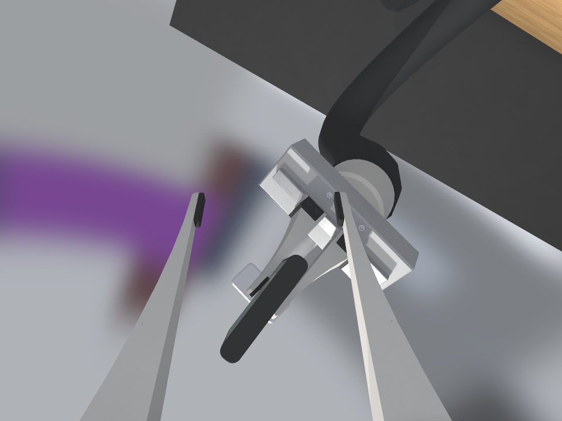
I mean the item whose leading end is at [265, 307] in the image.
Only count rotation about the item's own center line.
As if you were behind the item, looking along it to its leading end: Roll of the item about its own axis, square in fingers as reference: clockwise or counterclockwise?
Clockwise
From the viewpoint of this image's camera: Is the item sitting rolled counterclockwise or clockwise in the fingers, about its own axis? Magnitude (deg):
8° counterclockwise
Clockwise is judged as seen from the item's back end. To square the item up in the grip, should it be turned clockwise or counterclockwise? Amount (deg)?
8° counterclockwise
